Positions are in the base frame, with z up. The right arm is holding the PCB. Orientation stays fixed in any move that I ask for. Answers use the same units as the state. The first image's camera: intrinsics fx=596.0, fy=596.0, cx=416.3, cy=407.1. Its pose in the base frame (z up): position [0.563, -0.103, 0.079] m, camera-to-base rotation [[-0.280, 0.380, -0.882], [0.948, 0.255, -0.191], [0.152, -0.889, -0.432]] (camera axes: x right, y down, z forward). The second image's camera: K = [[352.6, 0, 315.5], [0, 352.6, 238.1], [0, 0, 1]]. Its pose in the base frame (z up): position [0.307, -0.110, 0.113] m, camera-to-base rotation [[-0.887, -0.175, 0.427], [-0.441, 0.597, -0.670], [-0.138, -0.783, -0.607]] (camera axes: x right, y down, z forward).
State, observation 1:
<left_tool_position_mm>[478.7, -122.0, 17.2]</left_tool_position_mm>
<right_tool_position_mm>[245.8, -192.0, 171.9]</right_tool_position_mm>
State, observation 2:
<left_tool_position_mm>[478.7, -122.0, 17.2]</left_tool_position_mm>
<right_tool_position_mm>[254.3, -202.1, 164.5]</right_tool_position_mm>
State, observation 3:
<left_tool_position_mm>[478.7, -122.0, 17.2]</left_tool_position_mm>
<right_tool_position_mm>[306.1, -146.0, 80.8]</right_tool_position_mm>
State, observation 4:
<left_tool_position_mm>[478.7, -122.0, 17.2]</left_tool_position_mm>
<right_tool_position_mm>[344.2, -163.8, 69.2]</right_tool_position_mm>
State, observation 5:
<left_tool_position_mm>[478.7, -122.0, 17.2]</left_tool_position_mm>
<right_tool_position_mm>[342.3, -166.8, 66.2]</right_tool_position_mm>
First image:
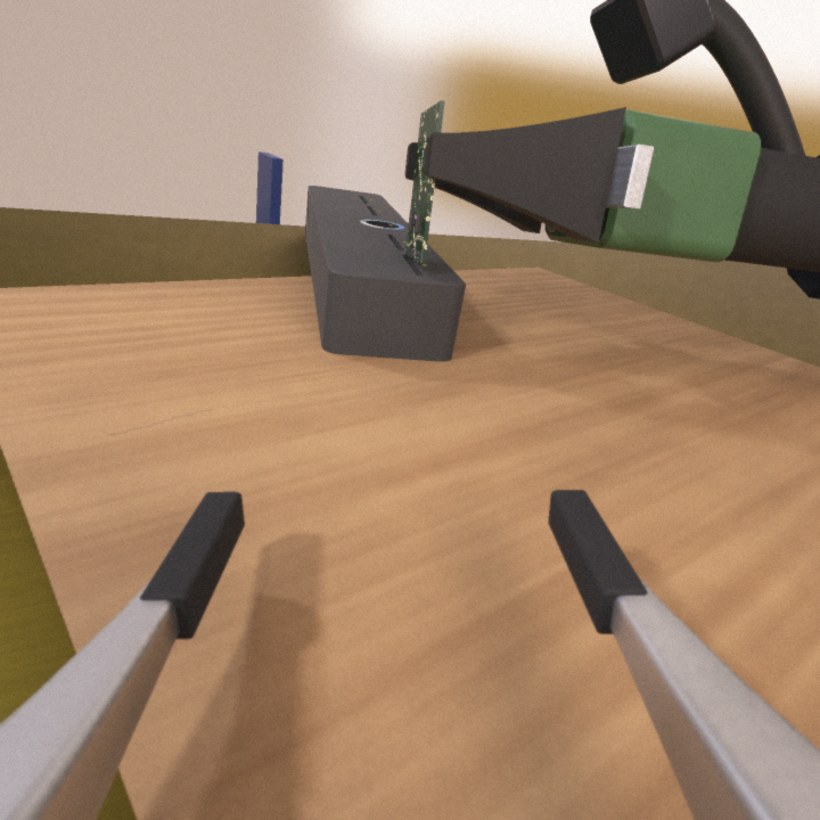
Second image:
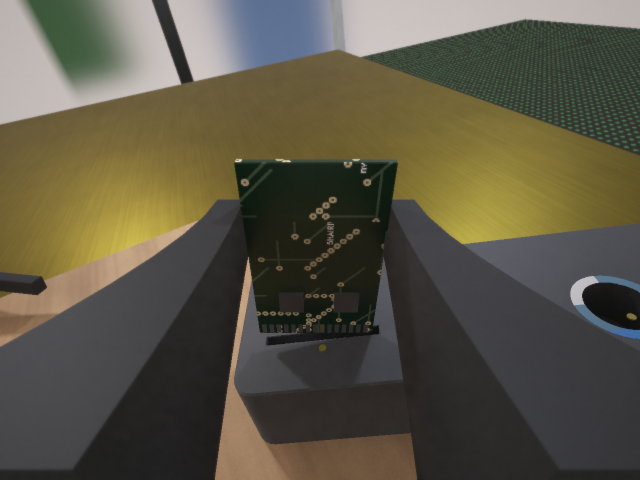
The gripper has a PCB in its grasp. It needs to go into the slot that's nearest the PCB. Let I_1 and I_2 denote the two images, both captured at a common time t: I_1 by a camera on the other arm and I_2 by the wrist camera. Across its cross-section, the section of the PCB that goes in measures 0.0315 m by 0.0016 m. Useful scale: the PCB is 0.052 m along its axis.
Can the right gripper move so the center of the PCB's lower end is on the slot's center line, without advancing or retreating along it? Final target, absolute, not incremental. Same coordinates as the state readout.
[341.0, -167.5, 66.2]
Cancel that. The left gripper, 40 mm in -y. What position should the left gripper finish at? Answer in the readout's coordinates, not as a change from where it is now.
[478.7, -162.0, 17.2]
